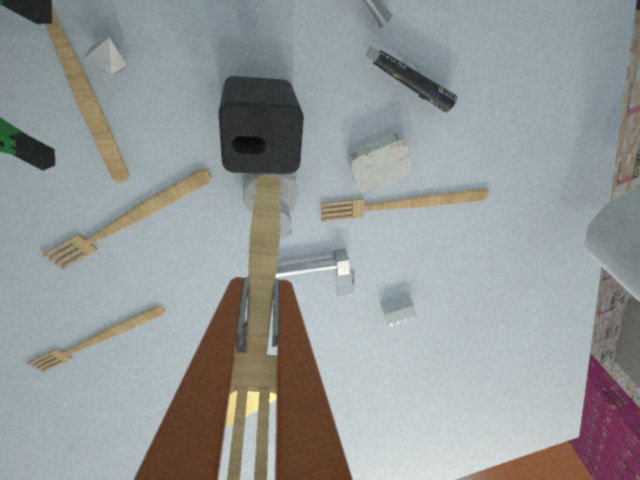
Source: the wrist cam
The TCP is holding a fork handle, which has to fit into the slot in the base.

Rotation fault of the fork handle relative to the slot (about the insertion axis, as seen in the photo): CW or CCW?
CW
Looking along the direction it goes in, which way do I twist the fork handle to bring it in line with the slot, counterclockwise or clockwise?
Twist it 7.3° counterclockwise.
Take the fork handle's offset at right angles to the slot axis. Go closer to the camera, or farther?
Closer.
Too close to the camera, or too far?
Too far.
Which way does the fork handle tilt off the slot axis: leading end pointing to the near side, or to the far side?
Far side
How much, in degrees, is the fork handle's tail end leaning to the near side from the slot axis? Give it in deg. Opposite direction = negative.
3.0
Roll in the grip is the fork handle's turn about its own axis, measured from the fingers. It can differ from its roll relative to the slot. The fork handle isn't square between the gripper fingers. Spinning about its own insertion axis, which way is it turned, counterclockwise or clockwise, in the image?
clockwise
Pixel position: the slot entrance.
x=249, y=145
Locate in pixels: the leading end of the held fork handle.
x=269, y=177
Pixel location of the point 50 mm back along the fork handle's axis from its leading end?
x=265, y=225
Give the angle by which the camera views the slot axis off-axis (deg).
22.2°
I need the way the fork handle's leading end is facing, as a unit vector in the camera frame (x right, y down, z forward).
[-0.09, -0.56, 0.82]
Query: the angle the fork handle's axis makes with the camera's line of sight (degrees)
24.2°
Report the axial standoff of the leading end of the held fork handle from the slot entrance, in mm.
22.0 mm
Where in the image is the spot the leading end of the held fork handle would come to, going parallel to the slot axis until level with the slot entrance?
x=267, y=160
